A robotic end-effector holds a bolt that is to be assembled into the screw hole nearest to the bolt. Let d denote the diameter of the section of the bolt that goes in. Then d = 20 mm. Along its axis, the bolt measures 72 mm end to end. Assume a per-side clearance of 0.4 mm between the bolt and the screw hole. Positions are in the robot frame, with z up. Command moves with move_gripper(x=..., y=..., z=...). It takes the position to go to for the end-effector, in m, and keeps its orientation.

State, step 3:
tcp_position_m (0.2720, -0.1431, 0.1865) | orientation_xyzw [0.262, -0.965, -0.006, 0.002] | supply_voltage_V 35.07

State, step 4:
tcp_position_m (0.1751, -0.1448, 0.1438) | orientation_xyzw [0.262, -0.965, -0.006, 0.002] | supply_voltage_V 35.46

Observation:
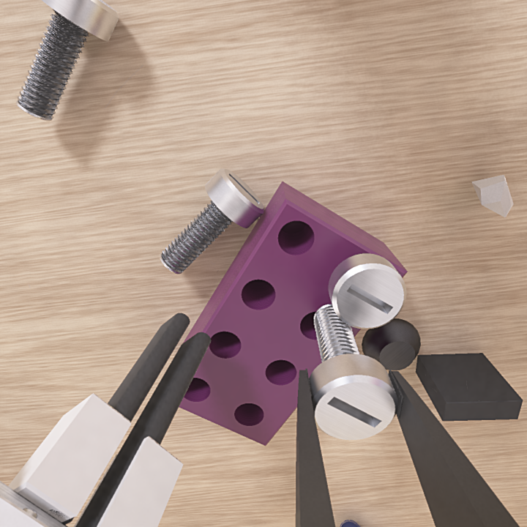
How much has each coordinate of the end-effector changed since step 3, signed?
(-0.0969, -0.0017, -0.0427)
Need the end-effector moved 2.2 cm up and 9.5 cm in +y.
move_gripper(x=0.1751, y=-0.0498, z=0.1658)
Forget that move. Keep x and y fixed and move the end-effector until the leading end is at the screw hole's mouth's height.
move_gripper(x=0.1751, y=-0.1448, z=0.1360)
